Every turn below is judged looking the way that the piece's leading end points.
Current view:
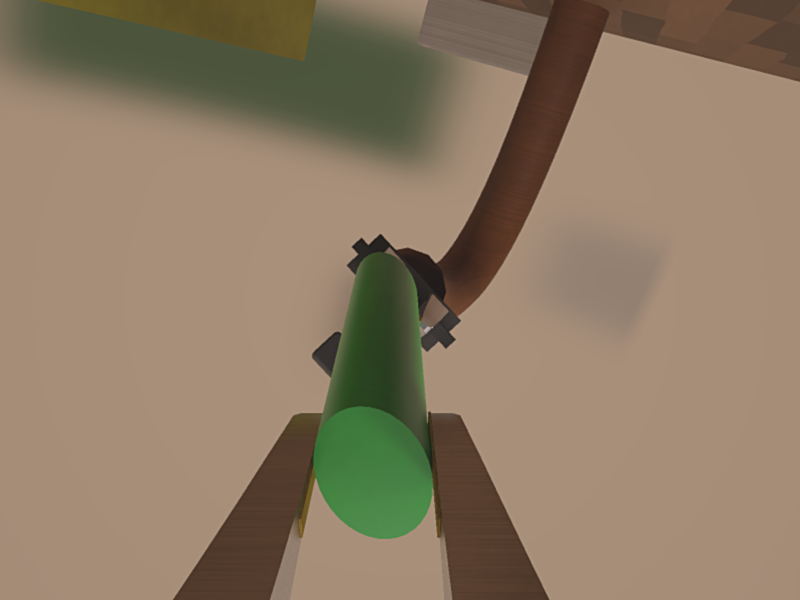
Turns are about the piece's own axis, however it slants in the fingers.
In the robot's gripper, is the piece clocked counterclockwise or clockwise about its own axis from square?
counterclockwise
